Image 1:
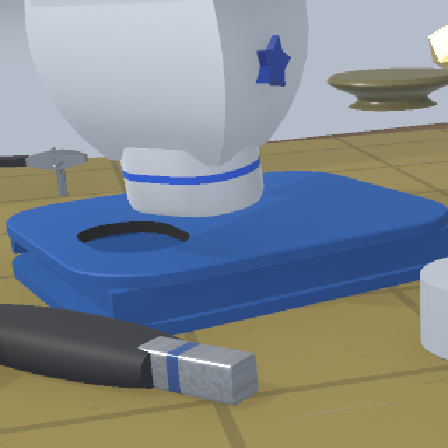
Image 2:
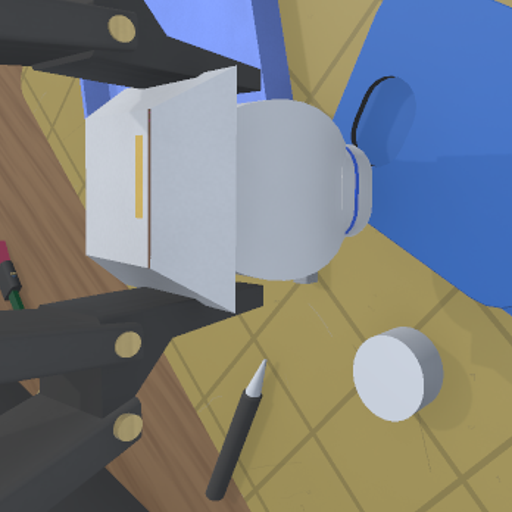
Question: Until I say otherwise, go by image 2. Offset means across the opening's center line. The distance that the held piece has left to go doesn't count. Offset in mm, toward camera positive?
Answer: -2.8 mm
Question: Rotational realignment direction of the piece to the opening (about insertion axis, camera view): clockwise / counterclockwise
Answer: clockwise
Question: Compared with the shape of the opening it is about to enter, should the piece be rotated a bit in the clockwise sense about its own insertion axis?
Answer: Yes
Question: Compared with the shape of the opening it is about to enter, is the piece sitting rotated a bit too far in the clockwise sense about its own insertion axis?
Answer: No
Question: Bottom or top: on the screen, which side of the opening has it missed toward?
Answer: bottom
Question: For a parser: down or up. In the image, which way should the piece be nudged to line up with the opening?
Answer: up
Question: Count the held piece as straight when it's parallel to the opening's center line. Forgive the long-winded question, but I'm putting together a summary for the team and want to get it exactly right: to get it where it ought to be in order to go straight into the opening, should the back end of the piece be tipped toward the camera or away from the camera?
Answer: Toward
